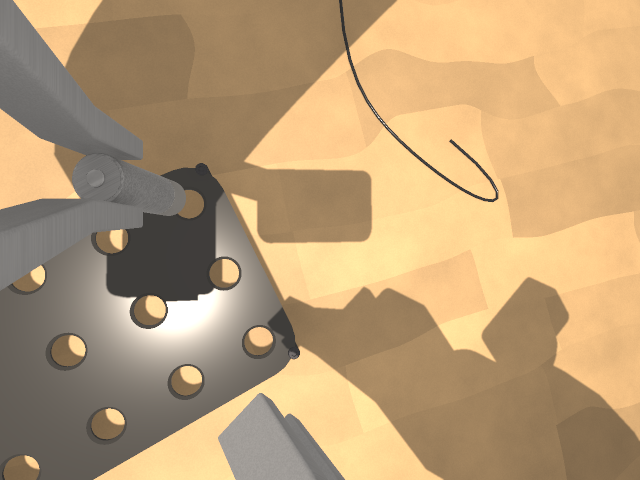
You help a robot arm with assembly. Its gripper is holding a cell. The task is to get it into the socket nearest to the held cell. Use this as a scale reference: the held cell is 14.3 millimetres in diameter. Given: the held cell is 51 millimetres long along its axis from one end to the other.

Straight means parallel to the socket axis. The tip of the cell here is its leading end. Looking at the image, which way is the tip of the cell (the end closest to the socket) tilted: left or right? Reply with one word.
right
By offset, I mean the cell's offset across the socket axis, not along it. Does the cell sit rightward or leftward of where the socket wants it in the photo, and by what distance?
Leftward, 2.9 mm
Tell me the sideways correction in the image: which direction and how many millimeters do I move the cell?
Right, 2.9 mm
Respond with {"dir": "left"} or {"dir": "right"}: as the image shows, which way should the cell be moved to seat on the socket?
{"dir": "right"}
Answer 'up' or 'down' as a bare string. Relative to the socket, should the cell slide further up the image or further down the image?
up
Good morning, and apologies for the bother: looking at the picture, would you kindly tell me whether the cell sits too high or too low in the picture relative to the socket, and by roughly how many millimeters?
Too low, by 4.0 mm
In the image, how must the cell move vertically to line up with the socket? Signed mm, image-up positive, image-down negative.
+4.0 mm
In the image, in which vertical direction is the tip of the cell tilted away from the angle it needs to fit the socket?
Up
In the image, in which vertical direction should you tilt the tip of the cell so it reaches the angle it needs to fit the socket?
Down
